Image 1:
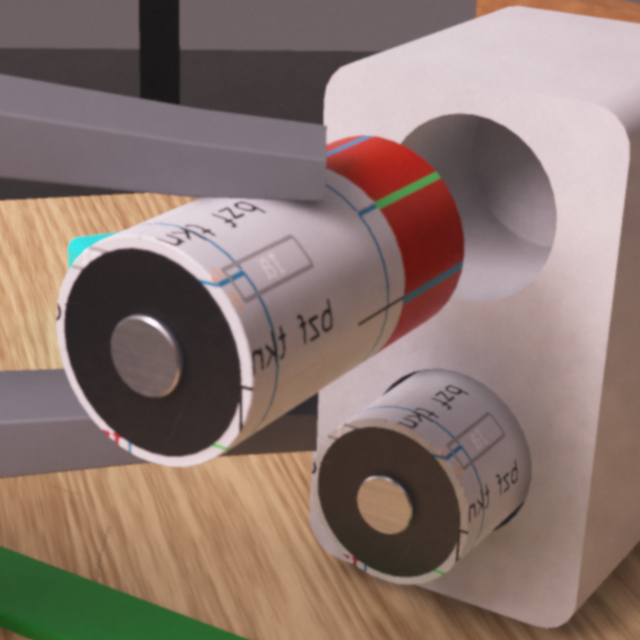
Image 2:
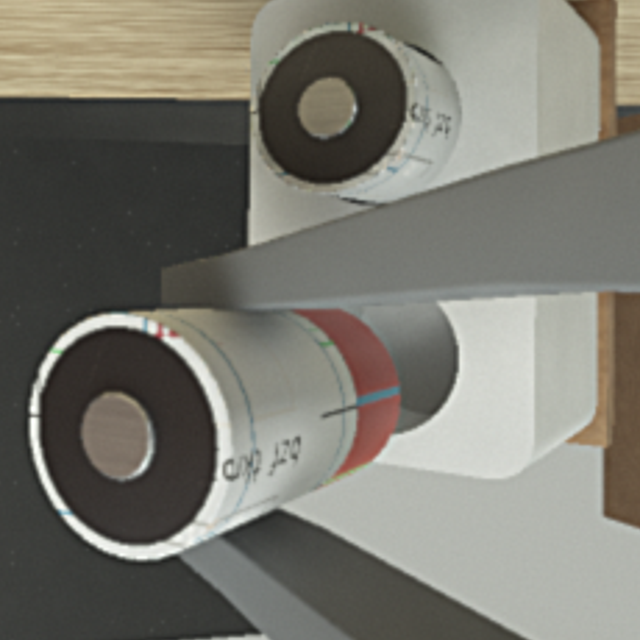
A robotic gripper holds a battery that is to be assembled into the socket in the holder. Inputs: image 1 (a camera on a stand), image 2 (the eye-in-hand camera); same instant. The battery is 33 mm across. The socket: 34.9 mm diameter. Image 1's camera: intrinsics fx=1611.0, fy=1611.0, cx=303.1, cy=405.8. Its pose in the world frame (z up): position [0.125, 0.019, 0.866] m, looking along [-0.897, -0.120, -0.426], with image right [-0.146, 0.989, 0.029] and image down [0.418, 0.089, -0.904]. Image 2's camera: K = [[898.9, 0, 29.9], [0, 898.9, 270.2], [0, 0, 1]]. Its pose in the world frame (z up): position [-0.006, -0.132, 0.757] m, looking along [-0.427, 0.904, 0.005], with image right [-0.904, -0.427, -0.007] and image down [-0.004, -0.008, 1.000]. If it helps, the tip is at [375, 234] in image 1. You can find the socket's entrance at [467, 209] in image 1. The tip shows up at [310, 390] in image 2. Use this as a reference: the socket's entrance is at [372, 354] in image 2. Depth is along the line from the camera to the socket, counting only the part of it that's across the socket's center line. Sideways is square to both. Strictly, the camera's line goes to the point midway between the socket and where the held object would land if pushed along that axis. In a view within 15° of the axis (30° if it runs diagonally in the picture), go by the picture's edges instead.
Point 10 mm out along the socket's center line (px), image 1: [441, 223]
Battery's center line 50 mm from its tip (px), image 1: [197, 329]
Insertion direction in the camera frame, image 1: [0.53, -0.35, 0.77]
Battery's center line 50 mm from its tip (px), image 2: [164, 424]
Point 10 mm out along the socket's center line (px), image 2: [354, 357]
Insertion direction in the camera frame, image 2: [0.66, 0.00, 0.75]
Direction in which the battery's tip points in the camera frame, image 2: [0.66, 0.00, 0.75]
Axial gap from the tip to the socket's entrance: 32.9 mm
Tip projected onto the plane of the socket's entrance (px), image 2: [375, 374]
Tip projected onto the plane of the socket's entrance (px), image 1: [466, 185]

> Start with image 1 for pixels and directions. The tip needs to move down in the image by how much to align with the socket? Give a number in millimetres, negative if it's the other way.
3.8

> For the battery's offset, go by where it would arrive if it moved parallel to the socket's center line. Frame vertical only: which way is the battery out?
Toward the top

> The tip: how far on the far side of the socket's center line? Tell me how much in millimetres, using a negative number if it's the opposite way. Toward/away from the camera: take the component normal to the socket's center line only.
-2.1

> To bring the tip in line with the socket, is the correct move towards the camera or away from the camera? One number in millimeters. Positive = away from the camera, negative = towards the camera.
2.1
